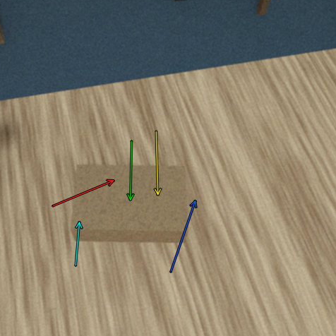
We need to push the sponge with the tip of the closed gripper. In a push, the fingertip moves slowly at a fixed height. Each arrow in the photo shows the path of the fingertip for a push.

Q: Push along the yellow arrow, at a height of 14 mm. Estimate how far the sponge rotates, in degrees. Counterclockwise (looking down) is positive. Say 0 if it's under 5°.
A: -21
